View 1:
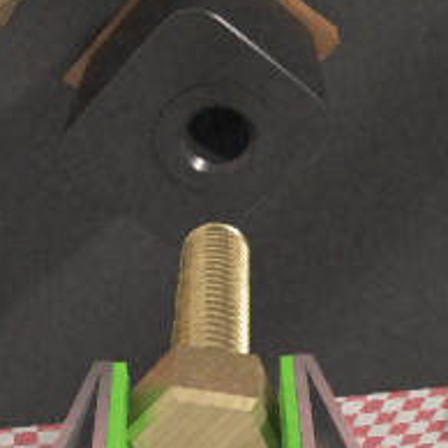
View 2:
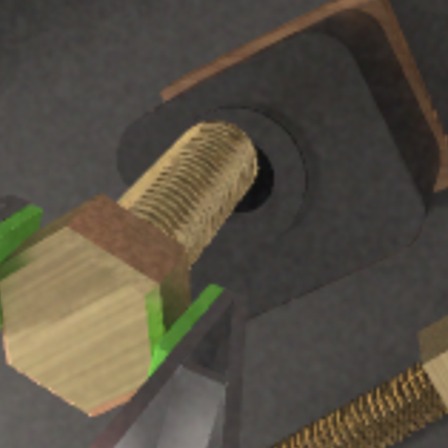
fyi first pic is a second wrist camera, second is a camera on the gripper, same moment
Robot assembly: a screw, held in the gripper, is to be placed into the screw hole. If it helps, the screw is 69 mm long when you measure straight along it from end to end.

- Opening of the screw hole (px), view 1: [217, 139]
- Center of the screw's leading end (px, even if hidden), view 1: [215, 250]
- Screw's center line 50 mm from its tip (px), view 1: [207, 382]
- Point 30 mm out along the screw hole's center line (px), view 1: [215, 202]
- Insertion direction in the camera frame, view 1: [0.07, -0.72, 0.69]
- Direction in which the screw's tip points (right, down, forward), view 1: [0.08, -0.64, 0.76]
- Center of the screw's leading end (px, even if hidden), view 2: [219, 158]
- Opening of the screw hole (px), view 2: [235, 178]
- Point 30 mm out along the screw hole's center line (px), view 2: [198, 218]
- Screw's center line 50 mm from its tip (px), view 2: [124, 269]
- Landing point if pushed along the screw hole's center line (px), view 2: [256, 124]
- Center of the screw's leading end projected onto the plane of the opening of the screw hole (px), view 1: [218, 183]
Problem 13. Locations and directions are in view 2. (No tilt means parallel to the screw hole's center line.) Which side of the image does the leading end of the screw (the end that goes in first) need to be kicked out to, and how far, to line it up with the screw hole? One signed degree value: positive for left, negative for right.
2.1°
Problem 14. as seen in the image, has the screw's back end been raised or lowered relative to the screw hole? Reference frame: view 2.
it's been lowered.
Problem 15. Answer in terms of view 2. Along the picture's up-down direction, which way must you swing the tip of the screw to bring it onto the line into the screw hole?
Downward
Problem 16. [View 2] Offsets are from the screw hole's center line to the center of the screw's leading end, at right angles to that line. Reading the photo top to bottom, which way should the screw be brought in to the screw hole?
Toward the bottom
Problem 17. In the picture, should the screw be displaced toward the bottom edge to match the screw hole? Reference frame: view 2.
Yes
